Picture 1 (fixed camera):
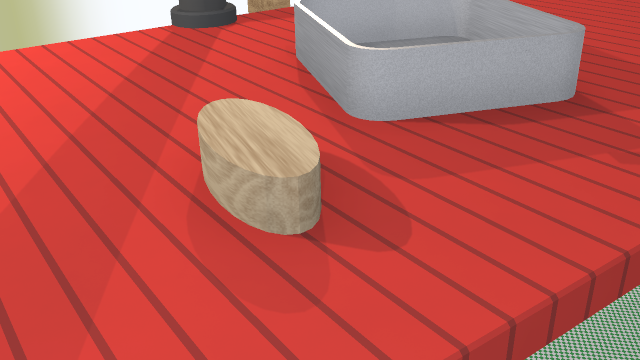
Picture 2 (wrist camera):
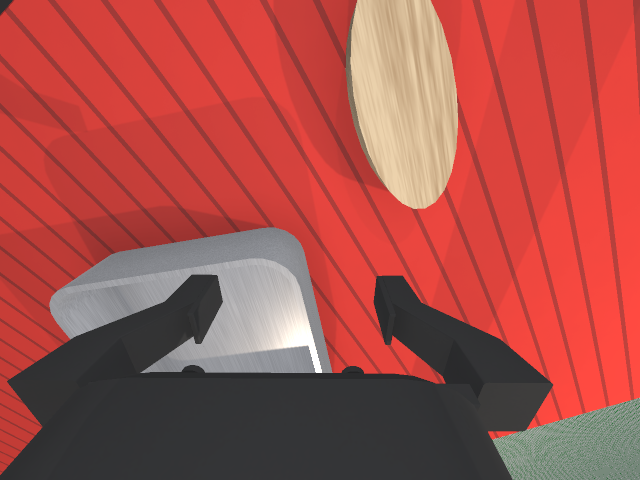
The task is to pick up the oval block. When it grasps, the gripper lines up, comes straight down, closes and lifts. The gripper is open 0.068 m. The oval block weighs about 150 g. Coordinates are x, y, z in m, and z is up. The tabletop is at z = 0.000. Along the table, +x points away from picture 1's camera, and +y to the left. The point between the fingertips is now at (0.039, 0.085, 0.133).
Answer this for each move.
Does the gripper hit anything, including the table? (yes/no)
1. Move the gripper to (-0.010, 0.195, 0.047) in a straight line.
no
